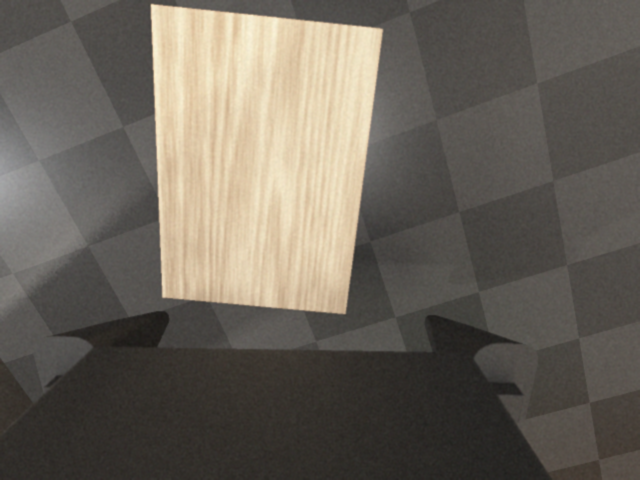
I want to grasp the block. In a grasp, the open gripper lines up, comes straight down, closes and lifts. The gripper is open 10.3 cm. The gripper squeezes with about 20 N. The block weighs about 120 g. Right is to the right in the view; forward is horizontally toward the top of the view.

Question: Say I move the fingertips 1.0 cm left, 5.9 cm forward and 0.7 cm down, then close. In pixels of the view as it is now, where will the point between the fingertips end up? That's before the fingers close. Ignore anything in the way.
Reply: (268, 168)

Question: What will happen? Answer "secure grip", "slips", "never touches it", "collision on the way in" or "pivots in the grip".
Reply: secure grip
